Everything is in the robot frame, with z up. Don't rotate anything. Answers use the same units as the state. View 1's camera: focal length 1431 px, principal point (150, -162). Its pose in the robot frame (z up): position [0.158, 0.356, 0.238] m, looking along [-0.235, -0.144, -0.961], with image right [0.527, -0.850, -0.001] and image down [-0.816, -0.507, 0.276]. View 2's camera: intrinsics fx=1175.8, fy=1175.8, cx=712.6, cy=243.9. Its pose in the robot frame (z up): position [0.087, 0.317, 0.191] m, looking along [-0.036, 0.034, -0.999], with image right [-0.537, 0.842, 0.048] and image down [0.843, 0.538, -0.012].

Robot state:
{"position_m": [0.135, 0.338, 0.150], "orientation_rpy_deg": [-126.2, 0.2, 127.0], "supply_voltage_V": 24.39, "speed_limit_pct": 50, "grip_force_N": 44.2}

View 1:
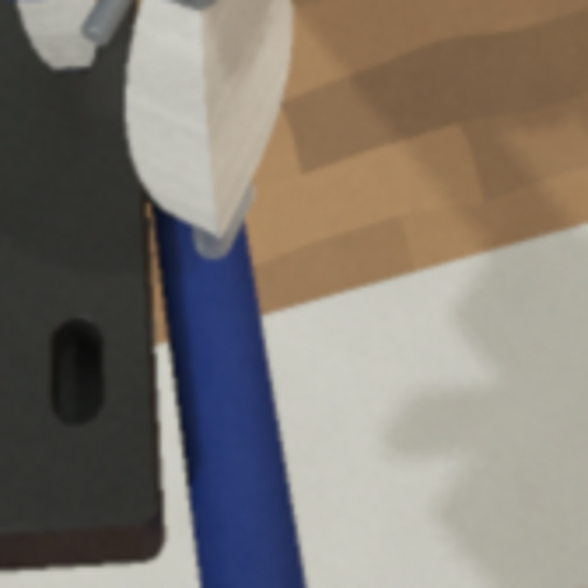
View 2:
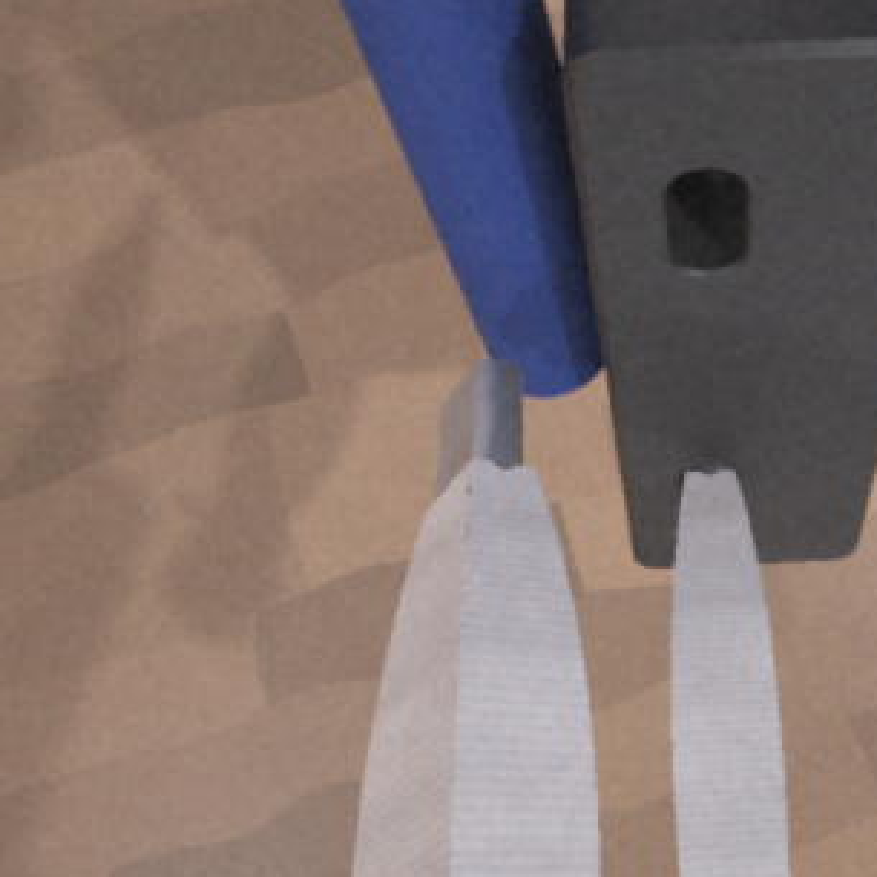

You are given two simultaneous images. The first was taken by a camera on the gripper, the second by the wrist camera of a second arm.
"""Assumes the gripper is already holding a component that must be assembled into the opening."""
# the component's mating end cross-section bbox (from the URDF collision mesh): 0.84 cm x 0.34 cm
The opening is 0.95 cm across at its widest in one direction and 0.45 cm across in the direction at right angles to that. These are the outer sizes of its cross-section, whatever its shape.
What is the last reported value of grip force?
44.2 N

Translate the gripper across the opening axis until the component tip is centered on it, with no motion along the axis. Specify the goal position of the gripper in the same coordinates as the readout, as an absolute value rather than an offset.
[0.121, 0.346, 0.160]
